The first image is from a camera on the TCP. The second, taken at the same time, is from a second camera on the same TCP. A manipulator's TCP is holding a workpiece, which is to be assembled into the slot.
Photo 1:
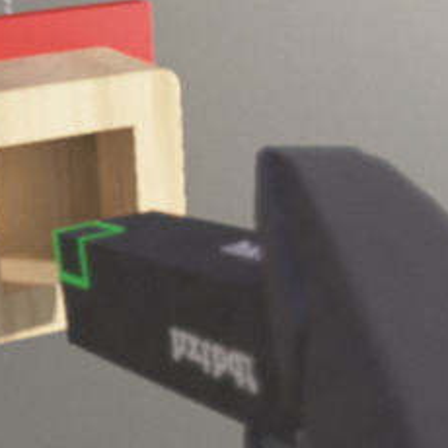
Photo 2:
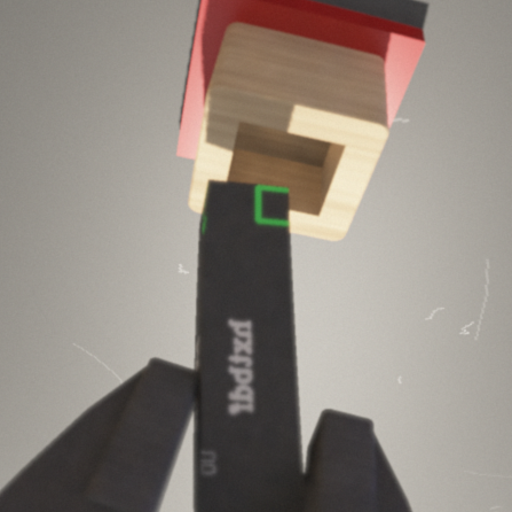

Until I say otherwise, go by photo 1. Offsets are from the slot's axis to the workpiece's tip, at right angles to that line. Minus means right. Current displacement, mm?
-1.9 mm
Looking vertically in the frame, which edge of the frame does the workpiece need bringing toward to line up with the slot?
The top edge
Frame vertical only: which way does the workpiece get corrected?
Toward the top
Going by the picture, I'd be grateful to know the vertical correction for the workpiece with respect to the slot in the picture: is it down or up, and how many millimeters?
Up, 6.2 mm
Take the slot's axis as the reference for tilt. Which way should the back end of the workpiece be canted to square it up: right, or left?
It should be canted left.
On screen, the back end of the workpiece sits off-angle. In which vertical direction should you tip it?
Down
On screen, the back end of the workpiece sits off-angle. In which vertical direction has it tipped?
Up
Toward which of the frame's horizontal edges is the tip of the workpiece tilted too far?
Toward the bottom edge
